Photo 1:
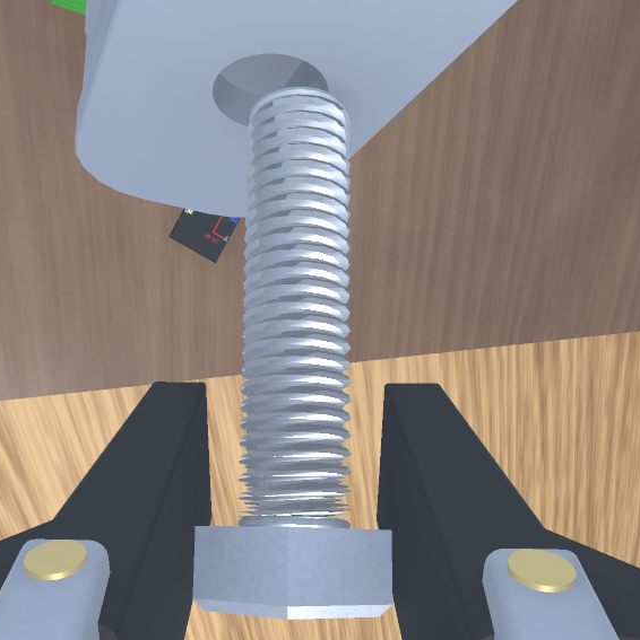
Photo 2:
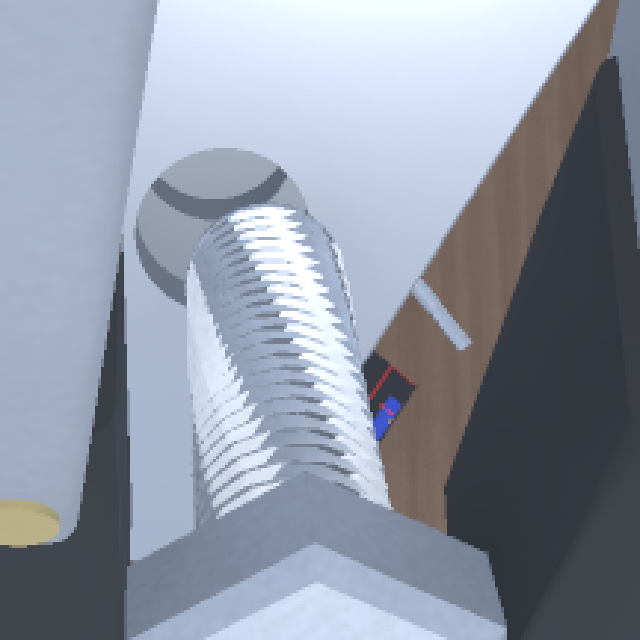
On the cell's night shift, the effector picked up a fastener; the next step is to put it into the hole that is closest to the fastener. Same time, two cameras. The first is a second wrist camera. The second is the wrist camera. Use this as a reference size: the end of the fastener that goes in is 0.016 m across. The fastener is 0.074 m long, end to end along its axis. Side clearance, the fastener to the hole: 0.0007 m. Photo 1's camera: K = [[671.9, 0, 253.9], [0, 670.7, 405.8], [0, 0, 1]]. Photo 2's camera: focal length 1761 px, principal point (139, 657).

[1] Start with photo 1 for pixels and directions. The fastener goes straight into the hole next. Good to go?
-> No. Shift the fastener 4.3 mm left and 3.8 mm towards the camera. Then guide it straight in.
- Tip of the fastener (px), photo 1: (298, 117)
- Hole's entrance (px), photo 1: (270, 94)
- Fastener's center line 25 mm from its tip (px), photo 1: (296, 267)
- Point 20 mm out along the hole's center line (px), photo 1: (267, 217)
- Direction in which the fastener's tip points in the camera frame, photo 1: [0.02, -0.98, 0.20]
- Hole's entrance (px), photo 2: (222, 233)
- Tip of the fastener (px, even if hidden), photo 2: (264, 274)
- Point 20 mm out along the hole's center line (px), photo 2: (228, 321)
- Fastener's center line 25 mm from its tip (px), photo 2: (277, 392)
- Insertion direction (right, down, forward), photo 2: [0.01, -0.59, 0.80]
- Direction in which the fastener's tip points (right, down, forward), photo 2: [0.01, -0.59, 0.80]
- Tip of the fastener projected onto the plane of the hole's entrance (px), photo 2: (263, 270)
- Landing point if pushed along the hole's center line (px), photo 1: (298, 110)
